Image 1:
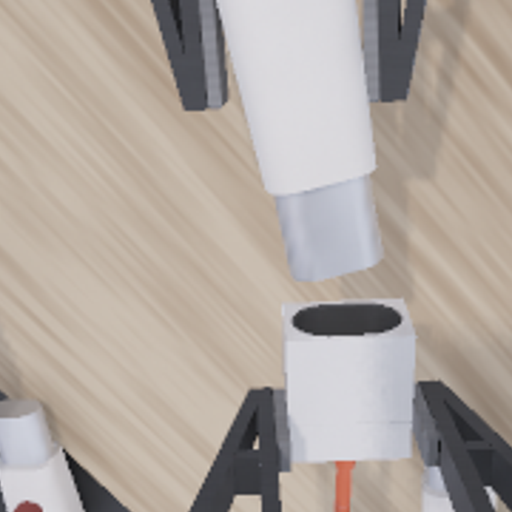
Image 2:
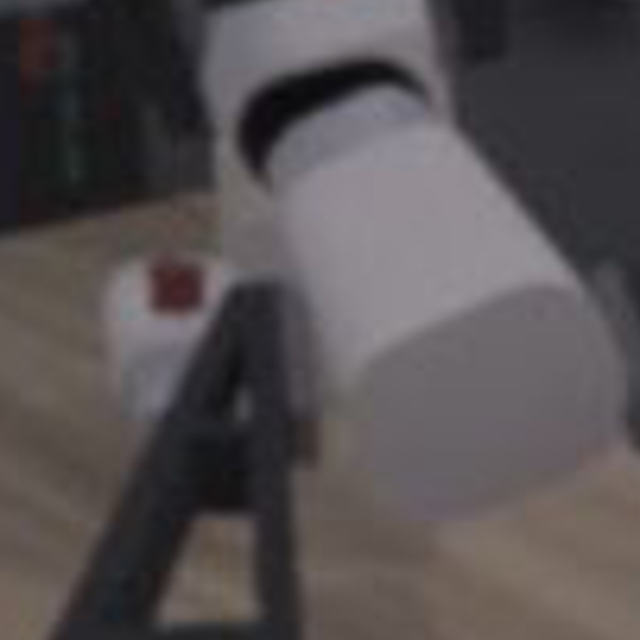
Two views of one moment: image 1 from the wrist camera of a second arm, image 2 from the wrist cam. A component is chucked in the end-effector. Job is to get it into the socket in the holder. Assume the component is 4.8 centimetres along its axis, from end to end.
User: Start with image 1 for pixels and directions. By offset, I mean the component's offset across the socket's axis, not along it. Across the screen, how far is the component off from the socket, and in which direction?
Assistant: 2 mm to the left
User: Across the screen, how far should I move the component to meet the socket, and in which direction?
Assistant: 2 mm to the right
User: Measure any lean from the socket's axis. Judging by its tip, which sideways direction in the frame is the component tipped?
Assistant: Right
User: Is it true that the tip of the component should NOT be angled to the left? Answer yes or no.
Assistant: no
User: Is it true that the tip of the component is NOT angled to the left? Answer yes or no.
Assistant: yes
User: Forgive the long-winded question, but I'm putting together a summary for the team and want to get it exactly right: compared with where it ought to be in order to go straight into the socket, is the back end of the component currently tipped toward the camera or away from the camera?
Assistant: Away
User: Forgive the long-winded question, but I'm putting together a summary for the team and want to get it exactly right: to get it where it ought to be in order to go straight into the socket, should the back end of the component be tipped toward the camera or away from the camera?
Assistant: Toward
